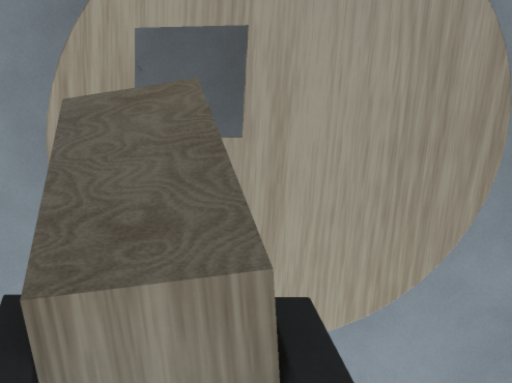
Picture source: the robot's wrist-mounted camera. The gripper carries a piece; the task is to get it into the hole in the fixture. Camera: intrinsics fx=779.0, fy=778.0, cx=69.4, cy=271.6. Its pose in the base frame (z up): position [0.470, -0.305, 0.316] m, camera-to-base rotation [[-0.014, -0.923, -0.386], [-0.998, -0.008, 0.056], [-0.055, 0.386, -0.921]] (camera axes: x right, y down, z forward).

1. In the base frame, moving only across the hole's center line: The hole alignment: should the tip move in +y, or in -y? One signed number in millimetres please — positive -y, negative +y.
19.1
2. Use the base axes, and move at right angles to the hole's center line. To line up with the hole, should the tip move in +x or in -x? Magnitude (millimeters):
+x, 10.6 mm
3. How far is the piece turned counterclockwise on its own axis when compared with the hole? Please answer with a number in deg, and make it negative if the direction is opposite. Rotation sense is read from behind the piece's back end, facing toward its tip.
8
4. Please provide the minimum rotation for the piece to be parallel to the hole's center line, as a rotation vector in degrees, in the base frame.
[0, 5, 0]
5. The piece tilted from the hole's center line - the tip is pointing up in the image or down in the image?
up
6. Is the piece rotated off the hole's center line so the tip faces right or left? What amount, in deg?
0°
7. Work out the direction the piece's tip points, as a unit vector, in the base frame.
[0.09, 0.01, -1.00]
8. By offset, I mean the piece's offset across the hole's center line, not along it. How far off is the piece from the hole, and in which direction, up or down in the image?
10.9 mm down
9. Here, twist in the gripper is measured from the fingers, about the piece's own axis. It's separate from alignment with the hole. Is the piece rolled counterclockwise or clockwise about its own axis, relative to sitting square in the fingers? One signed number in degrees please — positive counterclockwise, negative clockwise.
9
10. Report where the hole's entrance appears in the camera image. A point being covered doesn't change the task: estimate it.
(189,83)
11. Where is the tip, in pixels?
(138,152)
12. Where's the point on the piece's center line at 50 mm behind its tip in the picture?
(144,223)
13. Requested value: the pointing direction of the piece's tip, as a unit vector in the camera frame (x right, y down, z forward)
[0.05, -0.47, 0.88]
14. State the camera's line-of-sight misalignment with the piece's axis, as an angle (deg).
19°
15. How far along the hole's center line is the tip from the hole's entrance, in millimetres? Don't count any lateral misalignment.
Unclear when looking along the axis: probably 30 to 59 mm. A look from the side would help.
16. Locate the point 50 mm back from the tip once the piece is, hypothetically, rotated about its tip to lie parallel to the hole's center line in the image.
(143,205)
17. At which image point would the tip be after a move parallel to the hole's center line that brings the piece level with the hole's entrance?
(134,114)
